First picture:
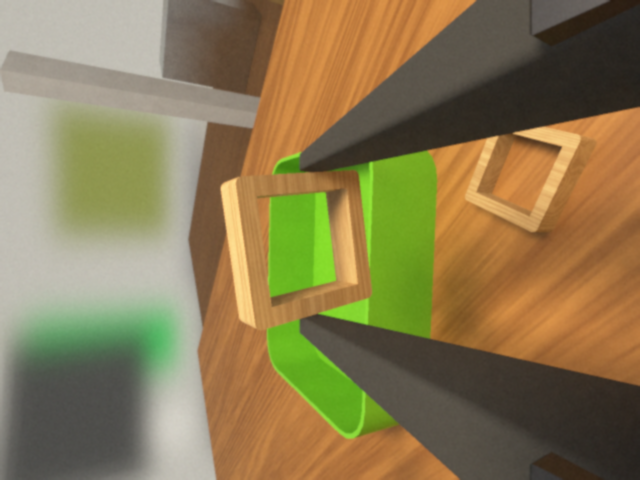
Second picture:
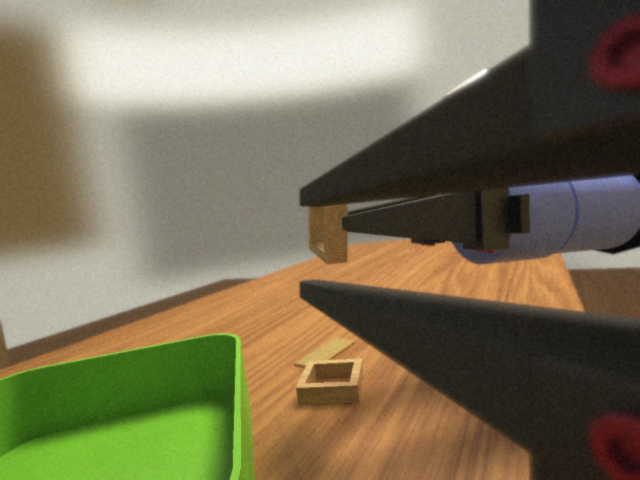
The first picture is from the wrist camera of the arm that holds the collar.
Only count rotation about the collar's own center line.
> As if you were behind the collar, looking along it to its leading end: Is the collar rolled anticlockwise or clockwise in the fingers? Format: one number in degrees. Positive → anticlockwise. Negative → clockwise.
8.3
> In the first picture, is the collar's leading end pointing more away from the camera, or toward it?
away
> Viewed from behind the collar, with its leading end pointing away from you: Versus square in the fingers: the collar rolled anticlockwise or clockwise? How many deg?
anticlockwise, 8.3 degrees
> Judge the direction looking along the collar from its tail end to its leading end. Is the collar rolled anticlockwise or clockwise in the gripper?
anticlockwise
